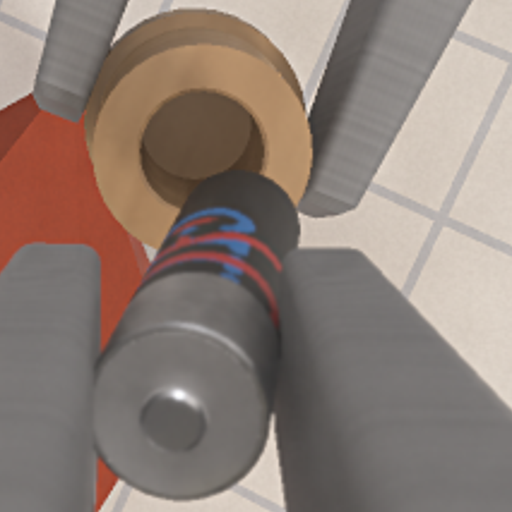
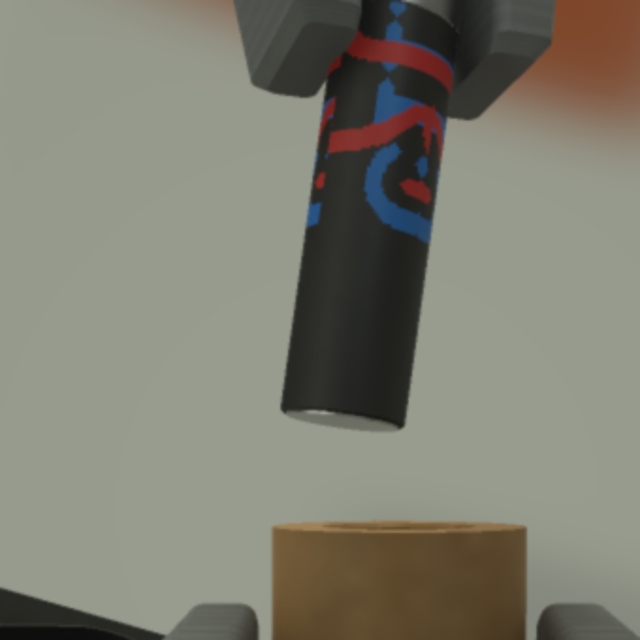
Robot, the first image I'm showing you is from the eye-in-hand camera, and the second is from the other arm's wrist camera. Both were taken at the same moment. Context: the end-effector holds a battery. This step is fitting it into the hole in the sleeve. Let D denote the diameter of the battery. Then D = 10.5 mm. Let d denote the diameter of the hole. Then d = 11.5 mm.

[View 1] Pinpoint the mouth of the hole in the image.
(202, 153)
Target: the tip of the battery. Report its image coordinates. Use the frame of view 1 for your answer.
(239, 228)
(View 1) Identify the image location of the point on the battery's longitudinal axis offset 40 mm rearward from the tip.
(183, 389)
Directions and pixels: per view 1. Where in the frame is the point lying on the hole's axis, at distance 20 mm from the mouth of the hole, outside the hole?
(212, 200)
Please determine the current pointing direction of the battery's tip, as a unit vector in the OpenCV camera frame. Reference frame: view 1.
[0.16, -0.17, 0.97]
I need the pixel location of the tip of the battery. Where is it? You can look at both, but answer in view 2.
(341, 422)
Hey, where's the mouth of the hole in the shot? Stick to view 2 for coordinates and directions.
(398, 526)
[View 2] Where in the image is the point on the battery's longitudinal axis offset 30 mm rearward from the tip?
(390, 70)
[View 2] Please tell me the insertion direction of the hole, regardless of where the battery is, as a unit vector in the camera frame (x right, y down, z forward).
[0.00, 1.00, 0.03]
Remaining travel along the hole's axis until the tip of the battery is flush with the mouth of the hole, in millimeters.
8.5 mm
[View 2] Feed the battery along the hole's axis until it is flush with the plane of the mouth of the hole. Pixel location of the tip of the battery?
(341, 524)
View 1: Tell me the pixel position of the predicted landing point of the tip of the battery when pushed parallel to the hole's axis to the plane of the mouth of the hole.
(233, 206)
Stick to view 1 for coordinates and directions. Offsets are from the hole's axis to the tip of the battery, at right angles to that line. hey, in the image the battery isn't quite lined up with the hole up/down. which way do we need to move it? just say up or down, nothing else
up
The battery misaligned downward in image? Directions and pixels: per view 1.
Yes
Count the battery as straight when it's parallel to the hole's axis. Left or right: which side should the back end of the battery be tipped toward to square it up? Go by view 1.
Right
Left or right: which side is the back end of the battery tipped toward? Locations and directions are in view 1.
Left
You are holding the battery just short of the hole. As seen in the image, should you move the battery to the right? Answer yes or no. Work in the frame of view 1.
No
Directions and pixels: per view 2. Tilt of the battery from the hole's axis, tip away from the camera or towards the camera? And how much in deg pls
Towards, 3 degrees
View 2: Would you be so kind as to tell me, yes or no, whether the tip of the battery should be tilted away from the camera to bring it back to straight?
Yes
